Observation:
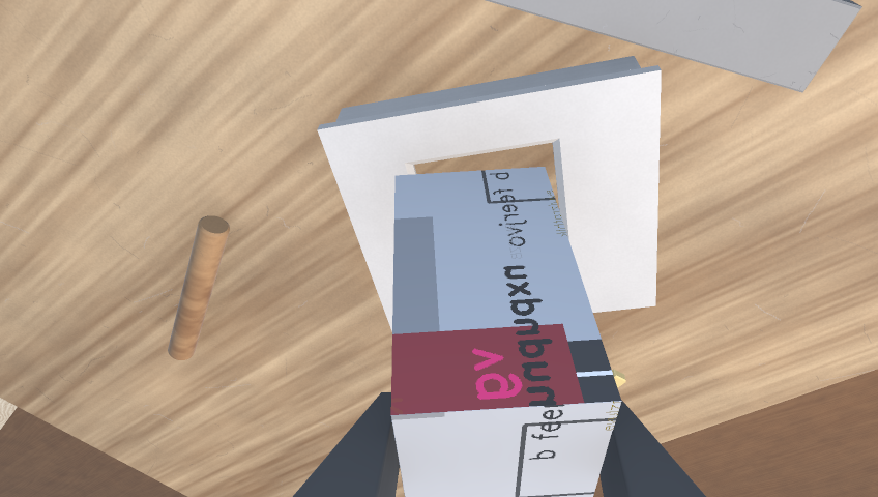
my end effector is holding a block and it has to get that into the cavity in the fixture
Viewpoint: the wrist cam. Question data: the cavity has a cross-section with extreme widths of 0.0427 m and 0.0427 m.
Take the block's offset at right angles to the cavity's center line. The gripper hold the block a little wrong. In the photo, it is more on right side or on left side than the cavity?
Left side
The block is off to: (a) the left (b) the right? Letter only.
a
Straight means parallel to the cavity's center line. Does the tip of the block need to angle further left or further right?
Further right
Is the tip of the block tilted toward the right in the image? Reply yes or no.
no
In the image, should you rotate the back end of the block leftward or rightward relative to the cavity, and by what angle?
Leftward, 6°
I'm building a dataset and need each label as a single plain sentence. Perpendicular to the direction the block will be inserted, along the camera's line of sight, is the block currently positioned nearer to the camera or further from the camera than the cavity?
It is positioned nearer to the camera.
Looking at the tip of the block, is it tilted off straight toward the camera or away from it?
Toward
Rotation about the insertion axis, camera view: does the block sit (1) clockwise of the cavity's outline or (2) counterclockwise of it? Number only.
1
